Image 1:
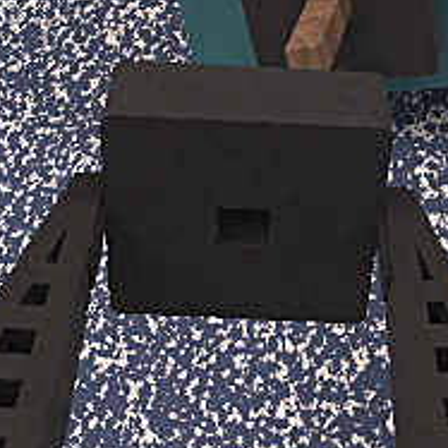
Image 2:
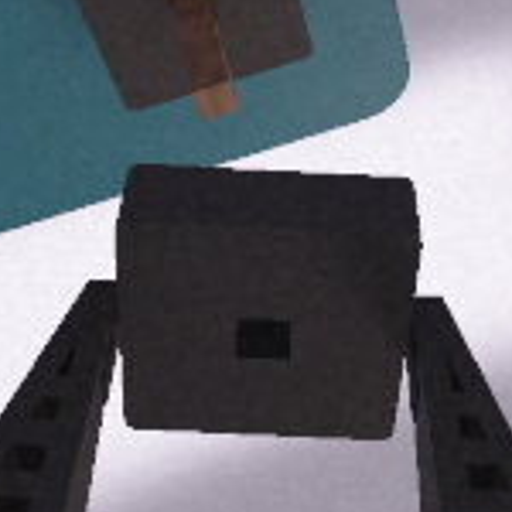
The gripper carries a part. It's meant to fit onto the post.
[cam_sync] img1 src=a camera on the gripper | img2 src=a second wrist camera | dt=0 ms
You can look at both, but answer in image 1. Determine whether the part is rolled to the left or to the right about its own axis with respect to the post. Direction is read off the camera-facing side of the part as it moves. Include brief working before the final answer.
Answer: Across its leading end, its midline runs from (116, 162) to (373, 174)
Matched to the post, that would run from (123, 189) to (371, 146)
So it's rolled about 17° to the right
So: right
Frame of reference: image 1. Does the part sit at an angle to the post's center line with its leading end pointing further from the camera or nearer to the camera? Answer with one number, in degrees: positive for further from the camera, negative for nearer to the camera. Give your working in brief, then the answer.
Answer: Leading end at (245, 168)
10 mm back along its center line: (242, 218)
If it were straight, that would be at (226, 210)
The difference has a component of 2.5 px further from the camera
At about 5.75 px/mm, that's 2.5 / 5.75 = 0.4 mm
Its rear end leans asin(0.4 / 10) = 2° that way, so its leading end points nearer to the camera
So: -2
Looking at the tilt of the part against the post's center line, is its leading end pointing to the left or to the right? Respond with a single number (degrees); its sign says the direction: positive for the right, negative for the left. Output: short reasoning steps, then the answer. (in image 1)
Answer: Leading end at (245, 168)
10 mm back along its center line: (242, 218)
If it were straight, that would be at (226, 210)
The difference has a component of 17.7 px to the right
At about 7.42 px/mm, that's 17.7 / 7.42 = 2.4 mm
Its rear end leans asin(2.4 / 10) = 14° that way, so its leading end points to the left
So: -14
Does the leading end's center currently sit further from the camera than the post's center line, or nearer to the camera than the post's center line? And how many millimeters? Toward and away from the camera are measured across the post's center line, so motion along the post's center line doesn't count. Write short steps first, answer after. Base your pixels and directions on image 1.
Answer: Image 1: leading end at (245, 168), post at (305, 64)
Image 2: leading end at (266, 276), post at (215, 101)
Let g be the gap along the axis, d the offset away from image 1's camera, and s the offset to the right in image 1
s ≈ -2.3 mm
In image 1 it looks 17.0 mm out along the axis: 0.52 g + 0.86 d + 0.01 s = 17.0
In image 2 it looks 24.7 mm out along the axis: 0.64 g - 0.69 d - 0.34 s = 24.7
Solving: g = 35.5 mm, d = -1.7 mm
So: 1.7 mm nearer
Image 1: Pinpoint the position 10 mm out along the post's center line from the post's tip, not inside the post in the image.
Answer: (293, 93)
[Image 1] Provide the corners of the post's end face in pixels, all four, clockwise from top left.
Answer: (284, 50), (319, 46), (326, 78), (292, 81)
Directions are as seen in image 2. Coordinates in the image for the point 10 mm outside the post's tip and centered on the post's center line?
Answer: (225, 143)
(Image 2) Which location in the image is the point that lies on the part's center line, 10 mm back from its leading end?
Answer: (264, 329)
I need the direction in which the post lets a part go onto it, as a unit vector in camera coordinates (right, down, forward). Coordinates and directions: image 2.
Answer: [-0.20, -0.65, 0.73]
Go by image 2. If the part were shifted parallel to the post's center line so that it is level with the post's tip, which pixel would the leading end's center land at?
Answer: (226, 111)
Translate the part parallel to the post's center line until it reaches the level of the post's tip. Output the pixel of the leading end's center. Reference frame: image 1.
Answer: (296, 51)
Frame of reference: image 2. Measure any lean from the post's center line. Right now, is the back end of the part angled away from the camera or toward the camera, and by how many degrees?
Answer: Toward the camera, 9 degrees
